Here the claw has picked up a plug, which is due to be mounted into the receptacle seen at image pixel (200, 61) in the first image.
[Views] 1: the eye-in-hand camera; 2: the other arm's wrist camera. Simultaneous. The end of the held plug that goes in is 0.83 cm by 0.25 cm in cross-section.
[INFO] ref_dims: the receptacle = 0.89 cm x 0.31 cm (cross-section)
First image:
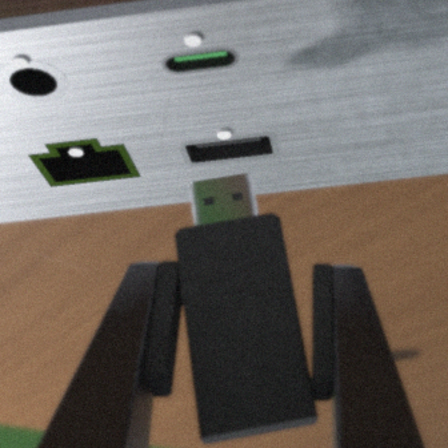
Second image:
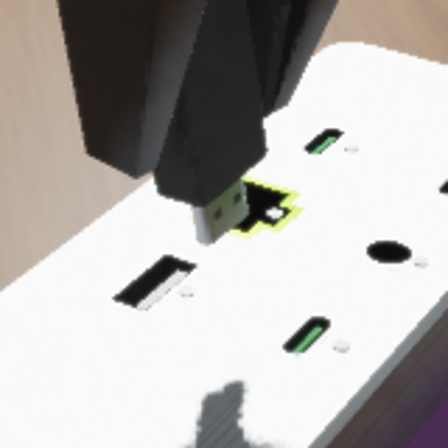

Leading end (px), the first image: [220, 179]
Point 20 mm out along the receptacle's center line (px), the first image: [200, 198]
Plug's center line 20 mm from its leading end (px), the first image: [244, 330]
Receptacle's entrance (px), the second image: [307, 335]
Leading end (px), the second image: [223, 228]
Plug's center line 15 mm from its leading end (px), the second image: [202, 112]
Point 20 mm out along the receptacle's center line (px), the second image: [317, 184]
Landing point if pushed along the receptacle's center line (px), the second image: [220, 306]
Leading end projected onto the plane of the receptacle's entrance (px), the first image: [219, 113]
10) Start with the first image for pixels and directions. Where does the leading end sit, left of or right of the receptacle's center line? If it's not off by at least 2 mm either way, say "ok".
Right
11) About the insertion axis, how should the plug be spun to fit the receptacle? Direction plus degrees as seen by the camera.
CCW 6°
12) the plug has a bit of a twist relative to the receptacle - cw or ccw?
cw
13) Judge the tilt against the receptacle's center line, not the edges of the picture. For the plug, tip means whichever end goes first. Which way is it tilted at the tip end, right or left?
left
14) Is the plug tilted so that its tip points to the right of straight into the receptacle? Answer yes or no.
no
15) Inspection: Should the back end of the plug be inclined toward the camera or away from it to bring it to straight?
The back end should be inclined 7° toward the camera.
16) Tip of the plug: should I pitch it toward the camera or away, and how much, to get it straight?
Away, 7°
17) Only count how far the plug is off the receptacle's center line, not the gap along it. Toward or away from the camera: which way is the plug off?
Away from the camera
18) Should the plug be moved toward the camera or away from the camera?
toward the camera
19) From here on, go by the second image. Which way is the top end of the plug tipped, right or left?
It's tipped left.
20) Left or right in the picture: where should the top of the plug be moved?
Right
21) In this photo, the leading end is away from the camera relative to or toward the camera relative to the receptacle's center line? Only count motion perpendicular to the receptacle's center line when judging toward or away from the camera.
Away
